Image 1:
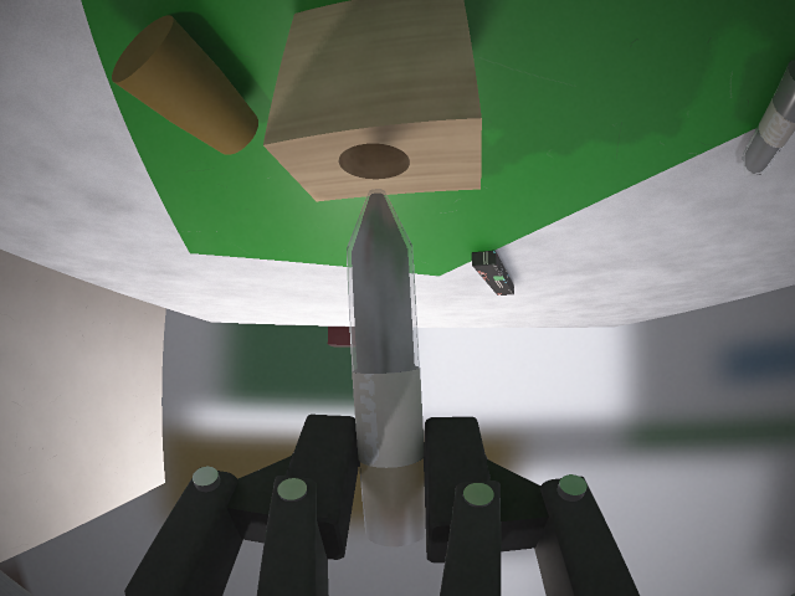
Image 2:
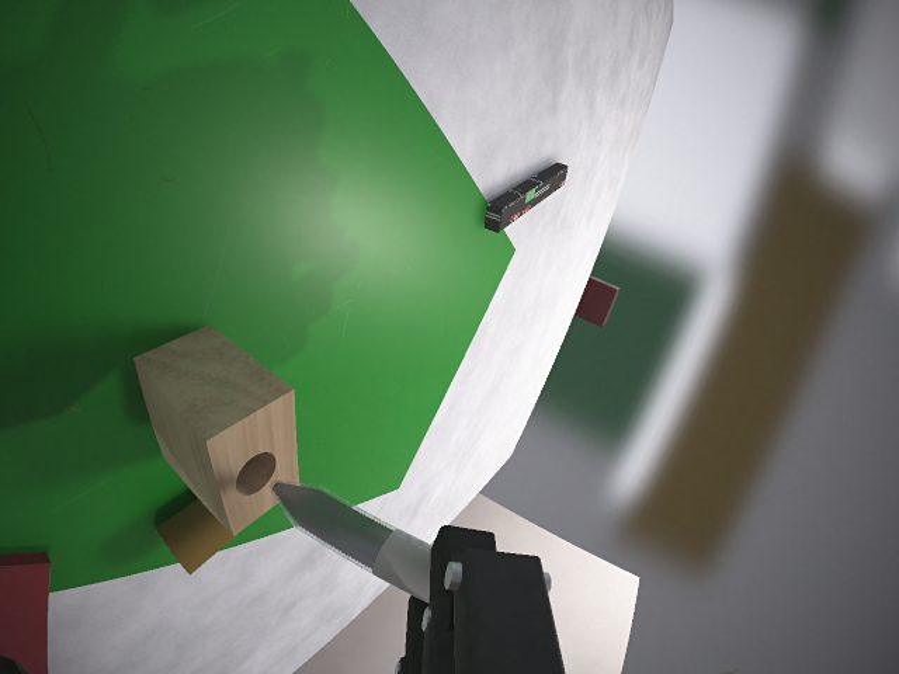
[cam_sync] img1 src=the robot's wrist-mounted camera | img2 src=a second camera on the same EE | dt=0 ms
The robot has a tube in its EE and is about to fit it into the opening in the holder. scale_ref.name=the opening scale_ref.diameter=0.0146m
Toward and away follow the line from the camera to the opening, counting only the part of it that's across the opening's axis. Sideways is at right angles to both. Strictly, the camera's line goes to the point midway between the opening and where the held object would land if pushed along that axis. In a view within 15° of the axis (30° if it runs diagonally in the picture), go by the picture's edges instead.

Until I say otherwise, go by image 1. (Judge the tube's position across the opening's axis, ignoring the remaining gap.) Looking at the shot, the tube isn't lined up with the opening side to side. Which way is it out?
Right

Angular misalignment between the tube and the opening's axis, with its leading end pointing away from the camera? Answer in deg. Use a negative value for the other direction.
-6

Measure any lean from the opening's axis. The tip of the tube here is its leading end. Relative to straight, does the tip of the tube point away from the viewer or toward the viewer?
toward
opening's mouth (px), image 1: (374, 162)
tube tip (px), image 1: (376, 191)
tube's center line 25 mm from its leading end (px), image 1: (383, 317)
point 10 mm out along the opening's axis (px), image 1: (372, 206)
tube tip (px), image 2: (273, 484)
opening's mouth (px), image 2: (256, 474)
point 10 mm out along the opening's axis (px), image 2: (280, 496)
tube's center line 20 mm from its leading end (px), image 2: (334, 522)
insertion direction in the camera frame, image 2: [-0.83, -0.41, 0.36]
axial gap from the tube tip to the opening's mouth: 6.3 mm
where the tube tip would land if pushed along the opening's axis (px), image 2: (258, 471)
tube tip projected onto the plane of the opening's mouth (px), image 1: (377, 164)
